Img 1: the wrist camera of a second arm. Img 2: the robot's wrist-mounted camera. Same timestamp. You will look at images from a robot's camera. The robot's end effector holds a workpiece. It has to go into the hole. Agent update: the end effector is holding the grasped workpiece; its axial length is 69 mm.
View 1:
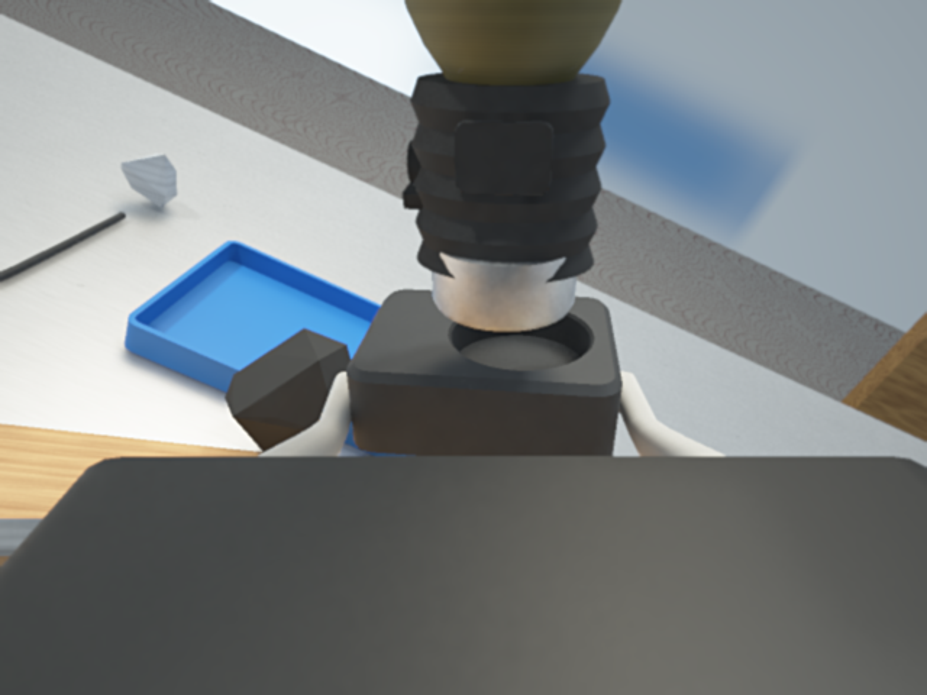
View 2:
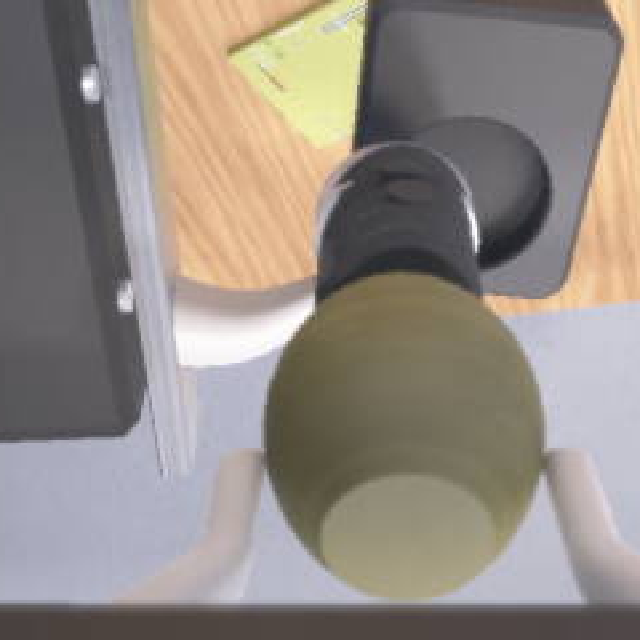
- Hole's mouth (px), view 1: (520, 333)
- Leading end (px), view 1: (503, 300)
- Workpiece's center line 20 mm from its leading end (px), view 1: (506, 174)
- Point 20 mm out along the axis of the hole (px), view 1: (525, 228)
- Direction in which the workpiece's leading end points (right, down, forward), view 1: [0.00, 0.87, 0.49]
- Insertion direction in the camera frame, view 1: [0.01, 0.87, 0.48]
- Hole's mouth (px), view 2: (465, 199)
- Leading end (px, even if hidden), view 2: (394, 211)
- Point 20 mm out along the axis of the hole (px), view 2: (475, 263)
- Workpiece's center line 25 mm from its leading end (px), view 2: (398, 302)
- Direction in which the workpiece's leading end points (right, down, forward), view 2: [0.01, -0.61, 0.79]
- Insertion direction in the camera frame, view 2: [0.01, -0.61, 0.79]
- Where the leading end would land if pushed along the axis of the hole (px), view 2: (392, 175)
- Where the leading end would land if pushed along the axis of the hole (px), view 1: (501, 364)
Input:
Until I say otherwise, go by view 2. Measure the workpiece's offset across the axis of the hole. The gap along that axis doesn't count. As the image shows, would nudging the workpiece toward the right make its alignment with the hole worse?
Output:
No
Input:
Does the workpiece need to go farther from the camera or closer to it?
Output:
Farther from the camera, by 5.4 mm.
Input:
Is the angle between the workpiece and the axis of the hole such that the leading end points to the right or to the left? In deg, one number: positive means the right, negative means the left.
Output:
0
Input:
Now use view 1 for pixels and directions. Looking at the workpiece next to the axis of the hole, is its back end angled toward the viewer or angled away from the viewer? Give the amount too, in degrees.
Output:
0°
